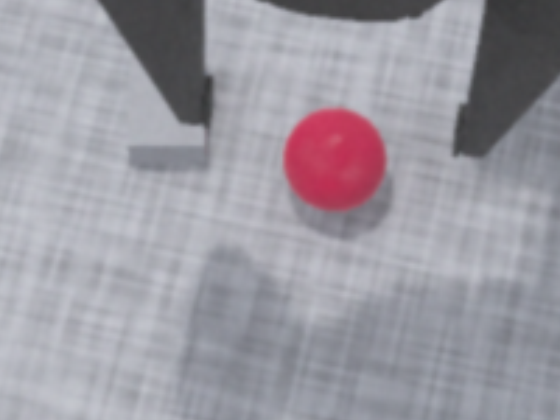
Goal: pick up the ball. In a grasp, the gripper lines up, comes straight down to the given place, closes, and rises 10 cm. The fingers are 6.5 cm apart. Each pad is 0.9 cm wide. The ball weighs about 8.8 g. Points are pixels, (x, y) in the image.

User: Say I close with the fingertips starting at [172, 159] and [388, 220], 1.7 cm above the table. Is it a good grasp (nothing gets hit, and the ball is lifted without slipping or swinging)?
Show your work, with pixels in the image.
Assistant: Way in: clear.
The fingers overlap it by 1.0 cm from their tips.
They only catch its edge, so the first finger pushes it aside.
Answer: No
